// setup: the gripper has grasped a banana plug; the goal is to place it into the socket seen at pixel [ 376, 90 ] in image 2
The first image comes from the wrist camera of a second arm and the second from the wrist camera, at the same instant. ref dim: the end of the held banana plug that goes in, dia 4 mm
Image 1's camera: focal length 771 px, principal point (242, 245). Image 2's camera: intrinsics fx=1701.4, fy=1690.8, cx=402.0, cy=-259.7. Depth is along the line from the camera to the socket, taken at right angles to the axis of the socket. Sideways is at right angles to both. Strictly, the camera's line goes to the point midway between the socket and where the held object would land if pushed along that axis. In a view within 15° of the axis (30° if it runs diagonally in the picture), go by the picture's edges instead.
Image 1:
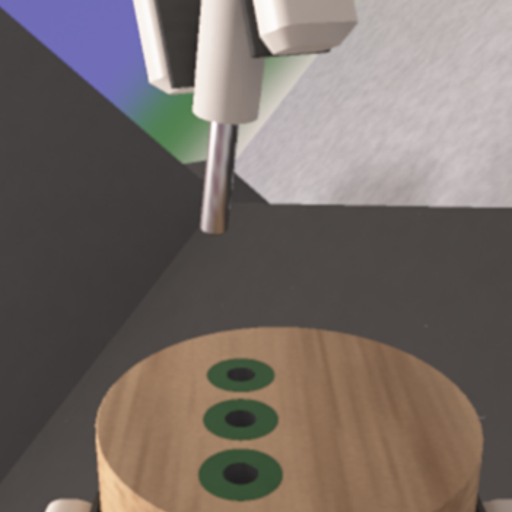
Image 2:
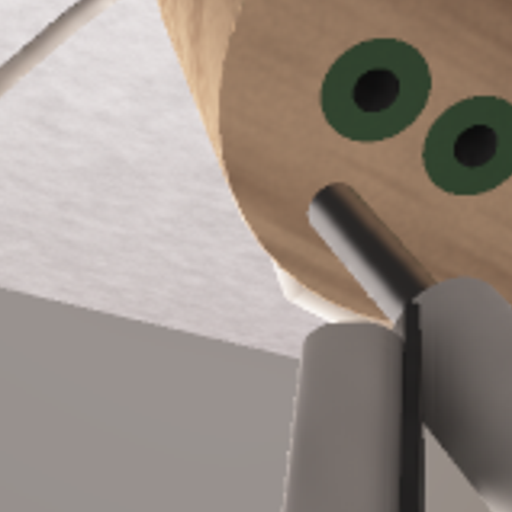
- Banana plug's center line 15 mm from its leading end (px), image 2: (424, 313)
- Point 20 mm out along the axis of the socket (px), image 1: (240, 244)
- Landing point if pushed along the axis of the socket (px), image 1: (215, 347)
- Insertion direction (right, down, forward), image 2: [-0.30, -0.28, 0.91]
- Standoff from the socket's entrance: 19.0 mm
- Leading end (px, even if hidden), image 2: (329, 203)
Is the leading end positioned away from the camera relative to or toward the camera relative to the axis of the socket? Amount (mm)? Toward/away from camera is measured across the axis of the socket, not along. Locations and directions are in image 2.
5.7 mm toward
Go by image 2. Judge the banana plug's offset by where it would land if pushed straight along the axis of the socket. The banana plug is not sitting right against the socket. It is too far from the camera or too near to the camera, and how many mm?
Too near to the camera, by 5.7 mm.
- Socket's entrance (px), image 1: (240, 374)
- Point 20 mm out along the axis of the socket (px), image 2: (451, 214)
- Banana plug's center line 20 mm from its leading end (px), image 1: (227, 99)
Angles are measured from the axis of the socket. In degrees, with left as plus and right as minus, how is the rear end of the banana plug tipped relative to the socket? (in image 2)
-9°
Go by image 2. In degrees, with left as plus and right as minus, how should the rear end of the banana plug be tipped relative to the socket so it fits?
+9°
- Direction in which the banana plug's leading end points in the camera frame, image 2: [-0.46, -0.26, 0.85]
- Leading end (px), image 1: (213, 231)
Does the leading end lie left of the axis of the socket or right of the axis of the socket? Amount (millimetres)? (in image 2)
7.5 mm left
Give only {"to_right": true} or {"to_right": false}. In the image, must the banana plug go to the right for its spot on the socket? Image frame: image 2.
{"to_right": true}
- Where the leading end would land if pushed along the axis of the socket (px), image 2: (271, 84)
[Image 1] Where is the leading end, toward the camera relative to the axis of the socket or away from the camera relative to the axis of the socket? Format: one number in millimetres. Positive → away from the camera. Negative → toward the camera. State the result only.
8.6
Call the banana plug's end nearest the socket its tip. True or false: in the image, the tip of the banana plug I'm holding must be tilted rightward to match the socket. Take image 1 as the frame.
True
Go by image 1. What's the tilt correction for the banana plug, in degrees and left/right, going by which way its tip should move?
6° right
